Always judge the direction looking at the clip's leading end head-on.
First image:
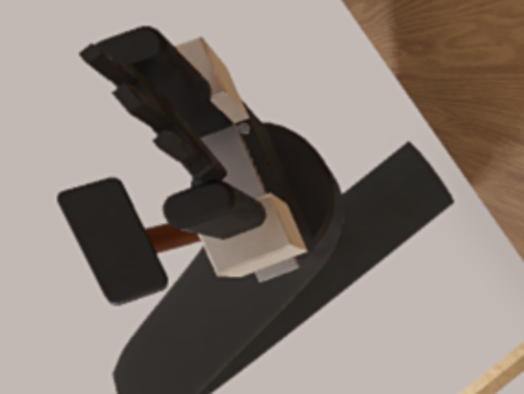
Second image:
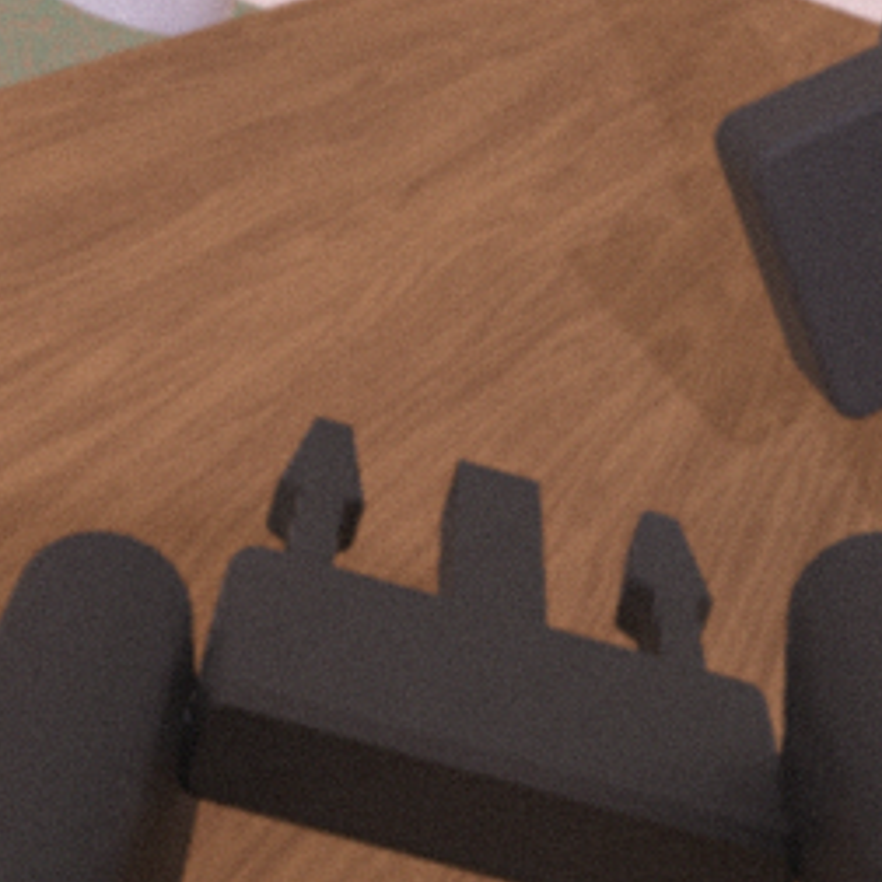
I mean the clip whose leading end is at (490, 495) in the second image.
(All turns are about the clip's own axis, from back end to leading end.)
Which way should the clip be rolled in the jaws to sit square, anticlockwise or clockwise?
Clockwise
